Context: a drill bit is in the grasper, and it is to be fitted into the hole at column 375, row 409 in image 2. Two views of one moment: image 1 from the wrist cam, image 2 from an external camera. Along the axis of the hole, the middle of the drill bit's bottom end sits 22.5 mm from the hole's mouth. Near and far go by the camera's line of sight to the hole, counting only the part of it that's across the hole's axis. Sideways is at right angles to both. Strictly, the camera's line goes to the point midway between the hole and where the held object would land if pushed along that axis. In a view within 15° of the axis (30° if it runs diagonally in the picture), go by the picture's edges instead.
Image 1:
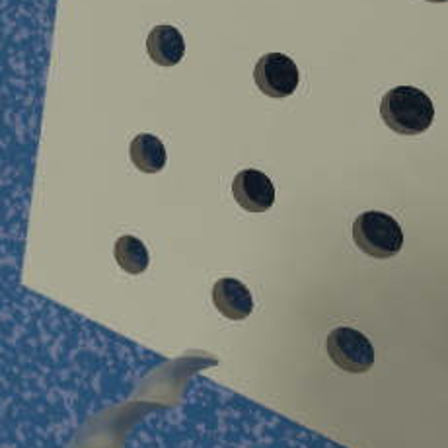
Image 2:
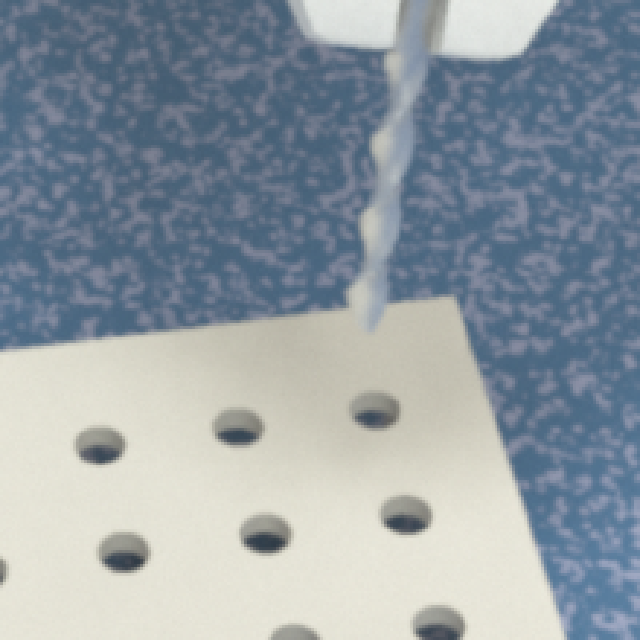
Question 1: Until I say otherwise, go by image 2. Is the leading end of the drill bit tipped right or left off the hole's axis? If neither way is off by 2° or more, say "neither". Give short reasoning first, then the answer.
Leading end at [362, 318]
30 mm back along its center line: [401, 91]
If it were straight, that would be at [381, 90]
The difference has a component of 19.7 px right
At about 11.06 px/mm, that's 19.7 / 11.06 = 1.8 mm
Its tail end leans asin(1.8 / 30) = 3° that way, so its leading end points left
Answer: Left

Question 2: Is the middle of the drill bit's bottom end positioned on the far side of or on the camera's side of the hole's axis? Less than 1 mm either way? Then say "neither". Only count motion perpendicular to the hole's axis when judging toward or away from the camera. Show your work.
Image 2: leading end at [362, 318], hole at [375, 409]
Image 1: leading end at [201, 357], hole at [349, 350]
Let g be the gap along the axis, d the offset away from image 2's camera, and s the offset to the right in image 2
s ≈ -2.0 mm
In image 2 it looks 8.7 mm out along the axis: 0.67 g + 0.74 d = 8.7
In image 1 it looks -8.8 mm across the axis (down is positive): 0.99 d + 0.17 s = -8.8
Solving: g = 22.4 mm, d = -8.5 mm
Answer: Camera's side

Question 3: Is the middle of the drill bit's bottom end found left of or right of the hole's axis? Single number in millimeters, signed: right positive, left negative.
-2.0
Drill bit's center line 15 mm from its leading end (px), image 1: [119, 424]
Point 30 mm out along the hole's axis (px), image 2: [393, 203]
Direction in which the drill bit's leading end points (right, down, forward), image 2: [-0.07, 0.65, 0.76]
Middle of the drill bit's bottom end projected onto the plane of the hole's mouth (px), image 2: [350, 470]
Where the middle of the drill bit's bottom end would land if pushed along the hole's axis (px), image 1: [291, 289]
